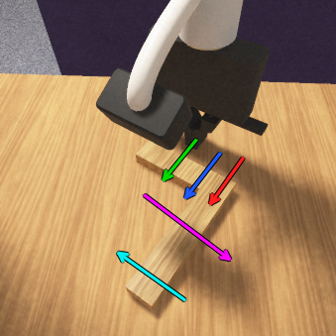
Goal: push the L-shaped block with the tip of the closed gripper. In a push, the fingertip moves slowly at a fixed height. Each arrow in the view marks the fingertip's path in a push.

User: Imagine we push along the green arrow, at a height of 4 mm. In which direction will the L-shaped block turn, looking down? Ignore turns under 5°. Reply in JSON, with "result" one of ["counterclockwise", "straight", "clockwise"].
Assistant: {"result": "counterclockwise"}
